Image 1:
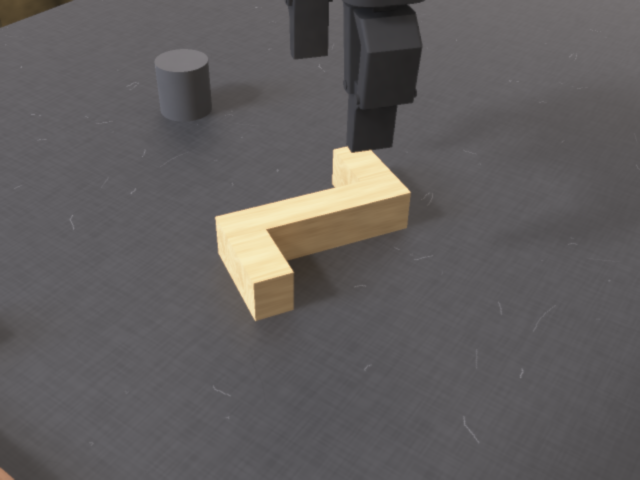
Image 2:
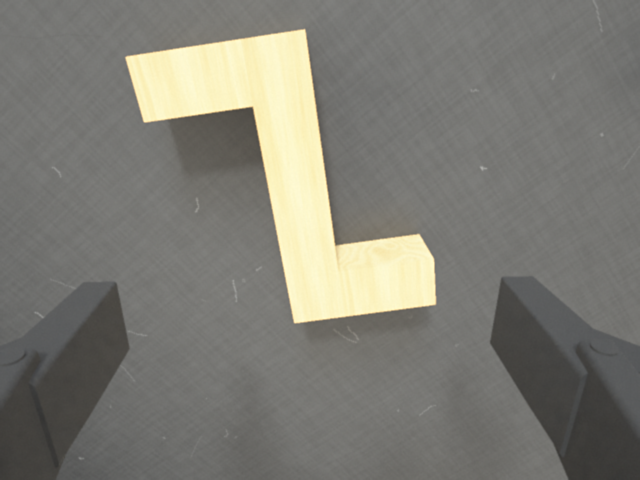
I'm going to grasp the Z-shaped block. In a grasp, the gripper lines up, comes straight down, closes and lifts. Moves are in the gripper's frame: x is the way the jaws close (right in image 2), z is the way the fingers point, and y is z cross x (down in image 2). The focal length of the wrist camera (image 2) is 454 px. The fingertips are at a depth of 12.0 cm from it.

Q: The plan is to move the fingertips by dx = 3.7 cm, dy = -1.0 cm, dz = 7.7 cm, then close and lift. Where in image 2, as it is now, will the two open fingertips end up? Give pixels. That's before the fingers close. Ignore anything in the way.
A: [280, 191] and [517, 189]

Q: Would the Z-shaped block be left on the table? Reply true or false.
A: true
